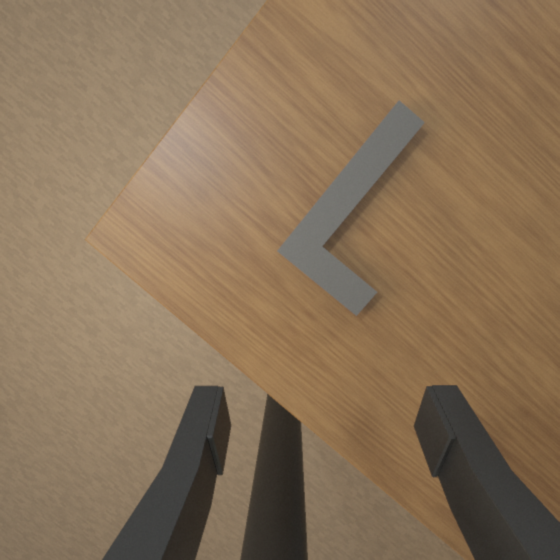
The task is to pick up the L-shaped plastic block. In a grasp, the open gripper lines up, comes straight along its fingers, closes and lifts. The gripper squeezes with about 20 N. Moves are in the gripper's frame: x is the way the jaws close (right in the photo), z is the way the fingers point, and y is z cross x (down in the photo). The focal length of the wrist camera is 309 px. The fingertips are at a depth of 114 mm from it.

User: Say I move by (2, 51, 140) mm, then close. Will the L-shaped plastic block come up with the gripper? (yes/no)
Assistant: no

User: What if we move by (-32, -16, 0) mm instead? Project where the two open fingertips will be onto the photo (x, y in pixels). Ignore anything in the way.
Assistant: (132, 377) and (333, 376)

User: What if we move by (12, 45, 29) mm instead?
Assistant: (271, 411) and (405, 411)

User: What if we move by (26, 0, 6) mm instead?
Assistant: (298, 392) and (484, 392)

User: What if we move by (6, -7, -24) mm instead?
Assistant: (231, 463) and (474, 465)
